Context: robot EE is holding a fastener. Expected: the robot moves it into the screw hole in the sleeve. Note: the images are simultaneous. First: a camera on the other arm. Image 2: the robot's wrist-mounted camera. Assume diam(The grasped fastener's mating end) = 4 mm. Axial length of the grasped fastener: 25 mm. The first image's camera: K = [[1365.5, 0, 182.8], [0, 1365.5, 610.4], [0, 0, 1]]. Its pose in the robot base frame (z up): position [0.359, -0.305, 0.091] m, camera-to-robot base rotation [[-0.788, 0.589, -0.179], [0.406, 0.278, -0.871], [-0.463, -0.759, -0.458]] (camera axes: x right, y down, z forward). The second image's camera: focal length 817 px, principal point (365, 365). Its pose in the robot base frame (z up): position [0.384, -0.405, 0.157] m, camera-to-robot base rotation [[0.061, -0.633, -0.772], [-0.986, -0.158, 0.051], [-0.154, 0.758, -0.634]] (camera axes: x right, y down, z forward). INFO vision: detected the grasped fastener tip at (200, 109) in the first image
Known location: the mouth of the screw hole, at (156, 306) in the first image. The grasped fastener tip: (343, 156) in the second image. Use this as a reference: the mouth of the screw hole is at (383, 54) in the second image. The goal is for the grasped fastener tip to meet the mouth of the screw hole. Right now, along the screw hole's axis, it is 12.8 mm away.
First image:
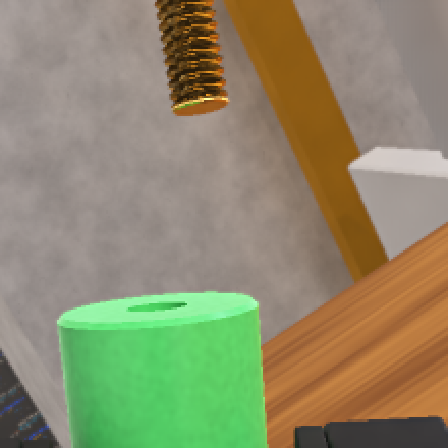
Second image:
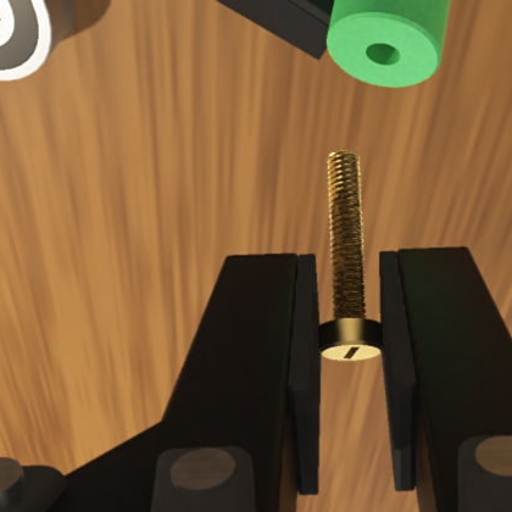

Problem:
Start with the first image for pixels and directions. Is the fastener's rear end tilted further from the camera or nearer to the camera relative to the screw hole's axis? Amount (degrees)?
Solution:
11° further
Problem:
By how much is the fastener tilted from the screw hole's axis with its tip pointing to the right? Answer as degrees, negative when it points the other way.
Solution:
4
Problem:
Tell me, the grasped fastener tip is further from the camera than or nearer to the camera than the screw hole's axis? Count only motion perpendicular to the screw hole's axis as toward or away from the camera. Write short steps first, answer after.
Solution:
The first image: tip at (200, 109), screw hole at (156, 306)
The second image: tip at (343, 156), screw hole at (383, 54)
Let g be the gap along the axis, d the offset away from the first image's camera, and s the offset to the right in the first image
s ≈ 4.1 mm
In the first image it looks 12.6 mm out along the axis: 0.99 g + 0.13 d = 12.6
In the second image it looks -2.5 mm across the axis (right is positive): 0.95 d - 0.3 s = -2.5
Solving: g = 12.9 mm, d = -1.3 mm
Final answer: Nearer
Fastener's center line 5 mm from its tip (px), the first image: (188, 31)
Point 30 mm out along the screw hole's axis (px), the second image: (341, 280)
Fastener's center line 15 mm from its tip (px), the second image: (347, 270)
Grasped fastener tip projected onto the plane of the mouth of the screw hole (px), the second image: (360, 67)
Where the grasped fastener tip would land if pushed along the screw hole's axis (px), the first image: (215, 304)
